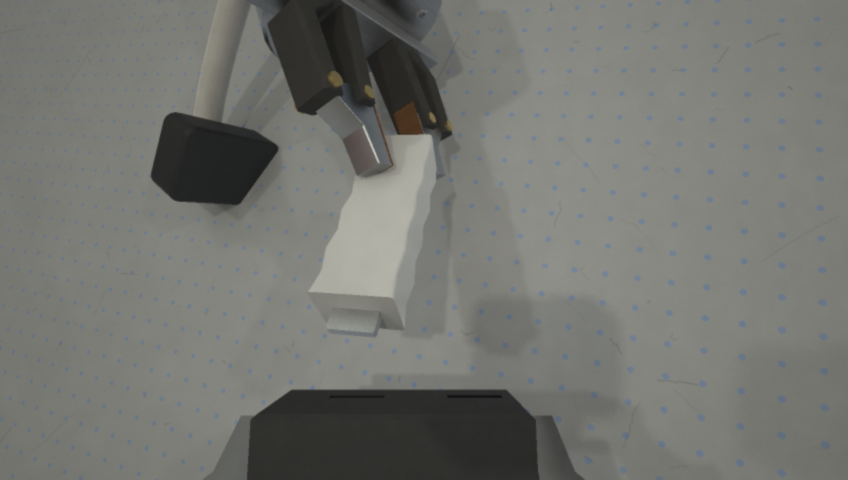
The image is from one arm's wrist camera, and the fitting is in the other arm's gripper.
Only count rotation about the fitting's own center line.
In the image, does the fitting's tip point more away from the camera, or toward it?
toward
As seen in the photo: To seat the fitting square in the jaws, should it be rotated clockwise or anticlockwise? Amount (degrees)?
26 degrees anticlockwise
